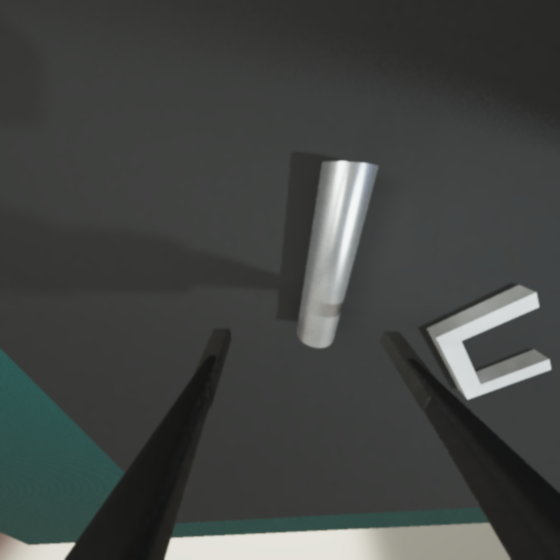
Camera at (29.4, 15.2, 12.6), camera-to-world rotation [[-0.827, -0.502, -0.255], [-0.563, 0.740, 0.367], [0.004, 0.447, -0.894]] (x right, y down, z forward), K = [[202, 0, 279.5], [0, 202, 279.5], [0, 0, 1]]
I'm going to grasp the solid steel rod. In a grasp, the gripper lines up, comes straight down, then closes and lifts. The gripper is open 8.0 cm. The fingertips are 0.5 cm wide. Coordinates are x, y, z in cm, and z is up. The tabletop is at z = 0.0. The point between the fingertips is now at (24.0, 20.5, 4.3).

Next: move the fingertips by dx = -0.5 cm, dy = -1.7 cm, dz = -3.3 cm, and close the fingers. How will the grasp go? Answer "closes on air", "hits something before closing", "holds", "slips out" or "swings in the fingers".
holds

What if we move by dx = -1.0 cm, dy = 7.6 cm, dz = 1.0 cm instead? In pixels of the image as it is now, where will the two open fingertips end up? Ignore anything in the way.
(184, 429) and (310, 430)
